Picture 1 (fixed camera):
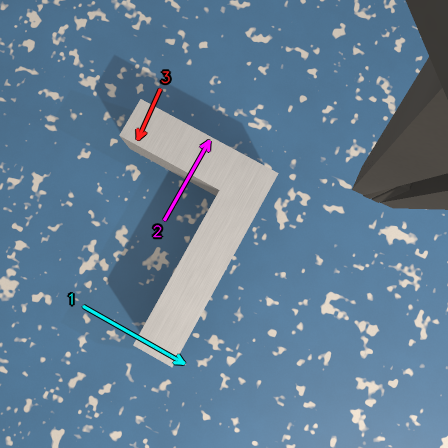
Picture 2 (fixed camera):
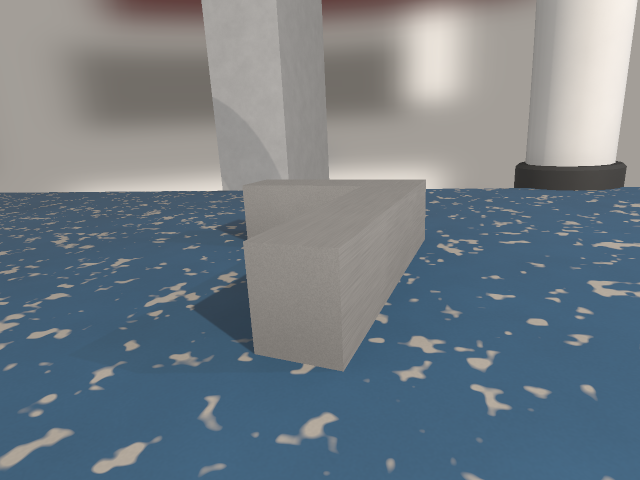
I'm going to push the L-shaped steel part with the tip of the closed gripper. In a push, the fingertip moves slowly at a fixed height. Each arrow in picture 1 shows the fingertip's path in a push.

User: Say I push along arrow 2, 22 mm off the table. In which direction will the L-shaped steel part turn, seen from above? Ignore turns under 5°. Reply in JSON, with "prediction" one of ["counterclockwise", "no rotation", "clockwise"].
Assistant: {"prediction": "clockwise"}
